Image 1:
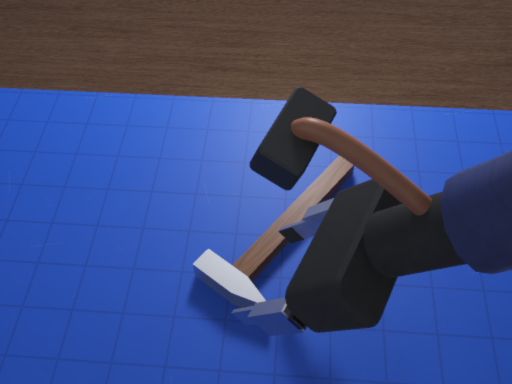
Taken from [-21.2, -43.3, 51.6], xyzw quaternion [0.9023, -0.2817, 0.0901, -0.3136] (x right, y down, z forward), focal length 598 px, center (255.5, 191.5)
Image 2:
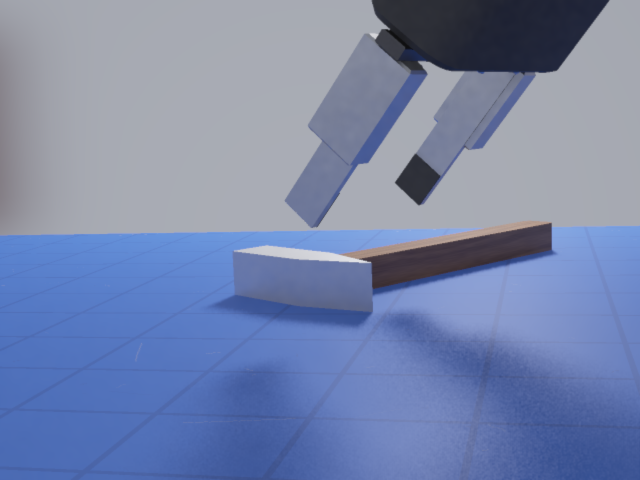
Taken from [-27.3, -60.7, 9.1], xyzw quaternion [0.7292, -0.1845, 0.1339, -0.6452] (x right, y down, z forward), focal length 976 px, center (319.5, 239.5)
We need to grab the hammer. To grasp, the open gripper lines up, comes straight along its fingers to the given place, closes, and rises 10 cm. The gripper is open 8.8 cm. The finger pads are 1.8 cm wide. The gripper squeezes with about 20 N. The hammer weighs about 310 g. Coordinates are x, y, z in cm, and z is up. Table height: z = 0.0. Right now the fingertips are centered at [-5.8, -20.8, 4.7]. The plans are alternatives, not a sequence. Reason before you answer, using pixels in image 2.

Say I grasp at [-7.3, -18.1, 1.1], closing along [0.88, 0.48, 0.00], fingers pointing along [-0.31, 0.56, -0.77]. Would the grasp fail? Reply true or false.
Open fingertips: [252, 292] and [357, 263]
Their height above the table: 1.1 cm
Way in: a finger hits the hammer at [384, 253].
Answer: true

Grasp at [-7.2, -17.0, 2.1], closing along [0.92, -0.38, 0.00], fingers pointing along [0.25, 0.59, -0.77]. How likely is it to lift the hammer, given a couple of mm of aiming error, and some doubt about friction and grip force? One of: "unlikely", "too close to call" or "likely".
Open fingertips: [211, 257] and [387, 247]
Their height above the table: 2.1 cm
Way in: clear.
The fingers overlap it by 0.9 cm from their tips.
They meet a corner or a slope.
That's too steep for friction to hold.
Answer: unlikely

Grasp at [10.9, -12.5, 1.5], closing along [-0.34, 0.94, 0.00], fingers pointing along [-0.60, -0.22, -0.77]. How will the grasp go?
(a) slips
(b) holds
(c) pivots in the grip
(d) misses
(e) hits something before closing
Open fingertips: [474, 222] and [598, 229]
Their height above the table: 1.5 cm
Way in: clear.
The fingers overlap it by 0.5 cm from their tips.
Width at the pads: 1.9 cm
Once gripped, the pads press on it head-on.
Weight: about 310 g
Center of mass: [316, 273]
That's more twist than the pads can resist.
Answer: c

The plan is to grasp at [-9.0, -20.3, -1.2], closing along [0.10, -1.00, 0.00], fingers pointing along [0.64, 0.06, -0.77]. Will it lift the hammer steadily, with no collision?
Open fingertips: [252, 319] and [349, 352]
Their height above the table: -1.2 cm
Way in: a finger hits the table at [212, 302].
Answer: No.

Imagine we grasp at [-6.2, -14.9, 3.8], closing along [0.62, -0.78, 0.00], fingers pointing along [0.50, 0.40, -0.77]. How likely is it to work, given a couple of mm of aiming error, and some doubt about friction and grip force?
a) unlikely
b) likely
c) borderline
Open fingertips: [224, 213] and [376, 214]
Their height above the table: 3.8 cm
Way in: clear.
Between the pads: nothing. They close 1.6 cm to the side of it.
Answer: a
